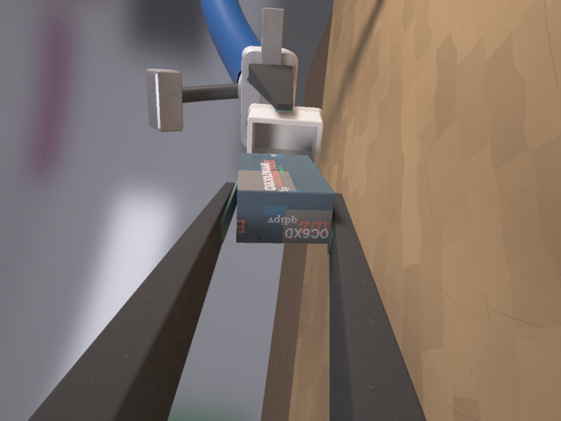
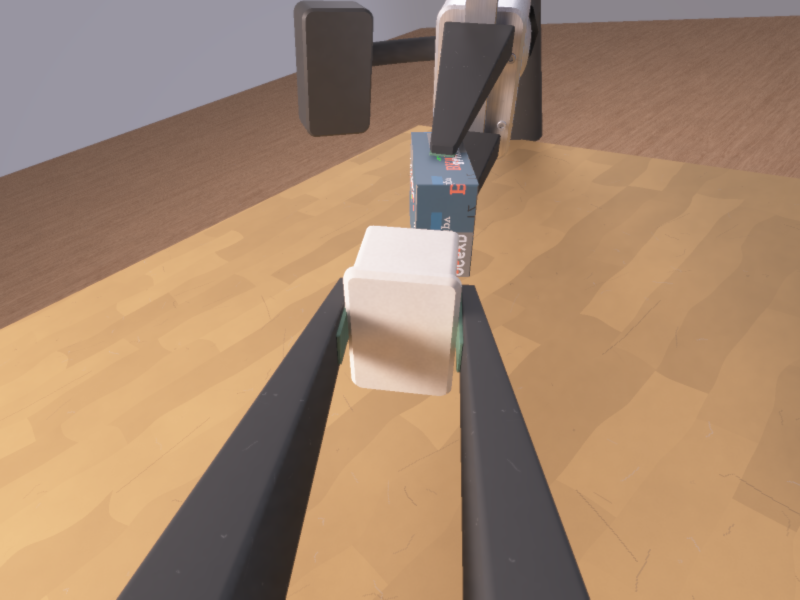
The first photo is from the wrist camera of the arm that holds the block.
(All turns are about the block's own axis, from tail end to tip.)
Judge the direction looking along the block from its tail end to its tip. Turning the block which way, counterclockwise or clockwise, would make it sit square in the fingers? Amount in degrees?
clockwise, 1 degree
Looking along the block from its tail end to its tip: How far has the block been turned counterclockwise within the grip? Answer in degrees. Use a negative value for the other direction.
1
